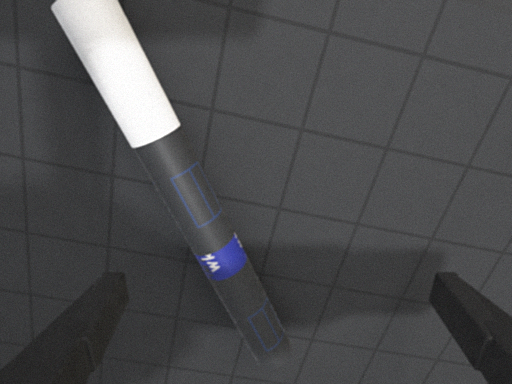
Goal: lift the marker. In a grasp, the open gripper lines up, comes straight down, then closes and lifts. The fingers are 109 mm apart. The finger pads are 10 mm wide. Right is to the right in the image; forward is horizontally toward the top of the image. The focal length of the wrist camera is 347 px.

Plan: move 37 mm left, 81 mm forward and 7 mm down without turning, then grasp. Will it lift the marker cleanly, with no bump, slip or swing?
Yes

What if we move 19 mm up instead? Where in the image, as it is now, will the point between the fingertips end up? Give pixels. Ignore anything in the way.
(284, 327)

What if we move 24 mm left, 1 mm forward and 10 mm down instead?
(216, 267)

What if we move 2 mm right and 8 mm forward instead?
(287, 267)
